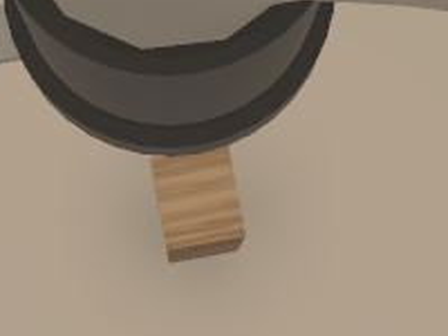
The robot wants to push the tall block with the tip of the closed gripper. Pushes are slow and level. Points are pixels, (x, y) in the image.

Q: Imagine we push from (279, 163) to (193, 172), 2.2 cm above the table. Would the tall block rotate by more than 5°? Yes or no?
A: Yes
